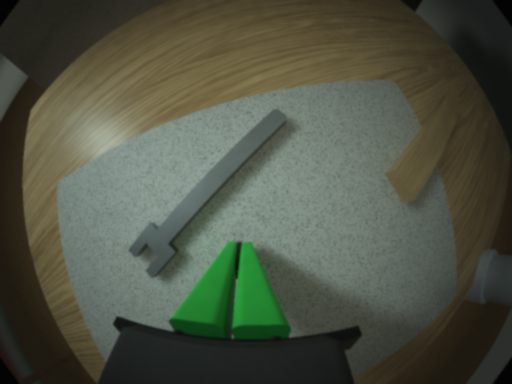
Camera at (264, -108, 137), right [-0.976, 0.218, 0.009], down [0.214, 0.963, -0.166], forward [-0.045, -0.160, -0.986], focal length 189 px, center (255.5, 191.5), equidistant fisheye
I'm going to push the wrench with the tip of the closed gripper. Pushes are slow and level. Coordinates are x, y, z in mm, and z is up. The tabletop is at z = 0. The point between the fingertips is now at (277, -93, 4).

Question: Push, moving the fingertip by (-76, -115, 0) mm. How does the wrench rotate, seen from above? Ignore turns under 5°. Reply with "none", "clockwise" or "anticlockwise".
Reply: none
